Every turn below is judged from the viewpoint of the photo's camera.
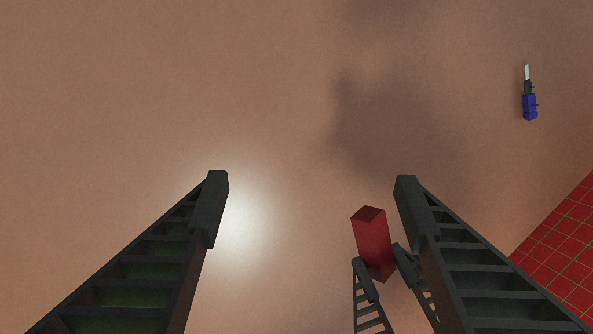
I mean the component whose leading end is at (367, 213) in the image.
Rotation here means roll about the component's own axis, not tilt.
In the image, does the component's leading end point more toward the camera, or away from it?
Toward

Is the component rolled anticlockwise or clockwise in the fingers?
Anticlockwise

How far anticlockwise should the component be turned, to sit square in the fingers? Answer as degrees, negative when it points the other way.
-31.7
